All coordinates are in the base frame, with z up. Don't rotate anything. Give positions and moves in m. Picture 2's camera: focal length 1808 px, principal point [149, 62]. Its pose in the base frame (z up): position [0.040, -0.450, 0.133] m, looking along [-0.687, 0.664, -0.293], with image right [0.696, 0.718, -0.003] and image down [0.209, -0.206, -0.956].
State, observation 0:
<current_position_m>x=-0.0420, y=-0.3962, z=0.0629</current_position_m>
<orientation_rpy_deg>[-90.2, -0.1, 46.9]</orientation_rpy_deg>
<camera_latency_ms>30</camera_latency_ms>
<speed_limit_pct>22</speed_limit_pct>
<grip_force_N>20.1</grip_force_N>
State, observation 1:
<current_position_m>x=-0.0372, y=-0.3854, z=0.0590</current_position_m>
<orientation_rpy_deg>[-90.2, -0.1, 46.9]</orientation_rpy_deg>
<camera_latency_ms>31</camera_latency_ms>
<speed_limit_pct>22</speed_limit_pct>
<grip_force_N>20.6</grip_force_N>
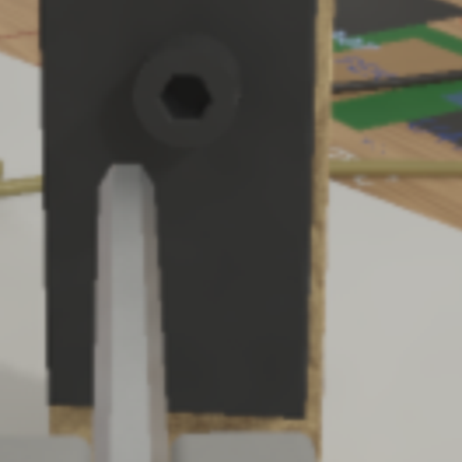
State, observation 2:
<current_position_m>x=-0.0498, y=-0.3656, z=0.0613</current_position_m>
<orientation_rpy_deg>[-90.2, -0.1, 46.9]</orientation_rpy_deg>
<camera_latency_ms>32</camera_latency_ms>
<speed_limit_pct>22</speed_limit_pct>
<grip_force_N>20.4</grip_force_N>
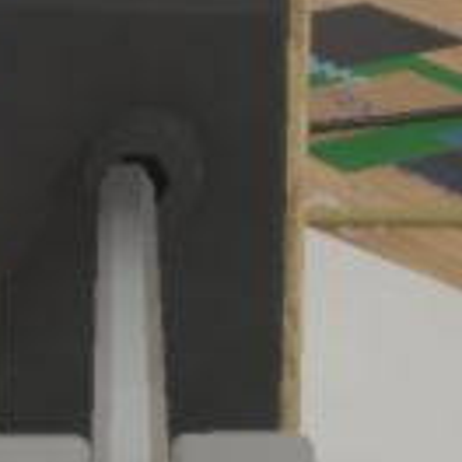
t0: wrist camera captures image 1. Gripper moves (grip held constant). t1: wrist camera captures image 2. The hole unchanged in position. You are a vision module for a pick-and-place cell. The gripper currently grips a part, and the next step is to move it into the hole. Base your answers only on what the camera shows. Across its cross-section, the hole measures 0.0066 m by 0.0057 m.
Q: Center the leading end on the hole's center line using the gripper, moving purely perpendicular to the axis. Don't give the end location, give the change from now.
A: x=0.0010, y=0.0008, z=-0.0002
